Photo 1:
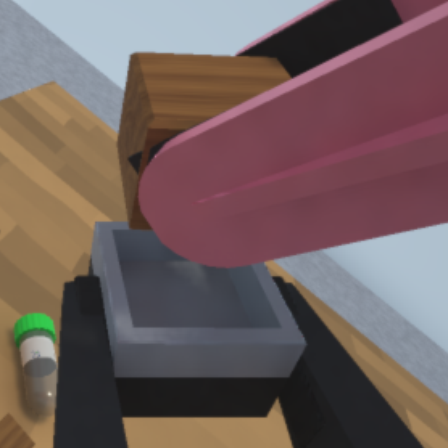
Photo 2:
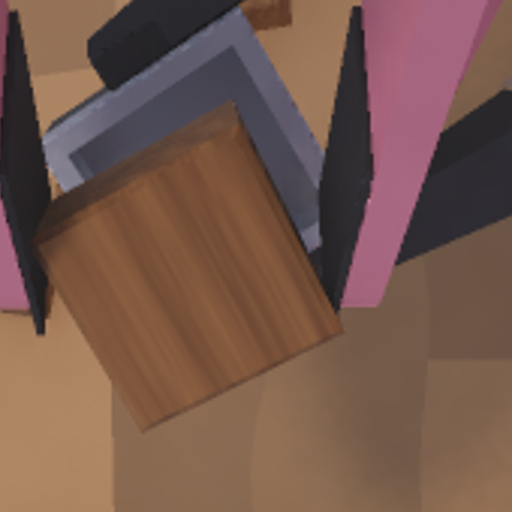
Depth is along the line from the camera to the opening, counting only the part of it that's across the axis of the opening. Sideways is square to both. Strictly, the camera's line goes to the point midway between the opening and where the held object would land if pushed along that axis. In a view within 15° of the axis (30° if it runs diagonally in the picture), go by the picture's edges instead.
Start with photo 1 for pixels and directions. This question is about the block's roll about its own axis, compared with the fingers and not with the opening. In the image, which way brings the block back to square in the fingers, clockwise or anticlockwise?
clockwise
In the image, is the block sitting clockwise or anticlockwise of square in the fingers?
anticlockwise
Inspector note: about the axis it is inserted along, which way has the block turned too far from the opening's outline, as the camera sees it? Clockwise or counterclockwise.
clockwise
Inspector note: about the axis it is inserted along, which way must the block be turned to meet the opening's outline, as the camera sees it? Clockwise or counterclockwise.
counterclockwise
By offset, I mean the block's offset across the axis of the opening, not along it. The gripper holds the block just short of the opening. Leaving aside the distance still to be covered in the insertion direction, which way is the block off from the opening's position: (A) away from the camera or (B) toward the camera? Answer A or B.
A
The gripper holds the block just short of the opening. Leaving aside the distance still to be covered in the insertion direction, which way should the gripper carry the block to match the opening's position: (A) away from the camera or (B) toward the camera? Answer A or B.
B
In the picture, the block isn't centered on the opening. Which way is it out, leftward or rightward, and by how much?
Leftward, 3 mm
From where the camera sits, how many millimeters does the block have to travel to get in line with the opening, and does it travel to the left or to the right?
3 mm, to the right
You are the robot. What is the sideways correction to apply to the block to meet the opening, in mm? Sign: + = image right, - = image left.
+3 mm
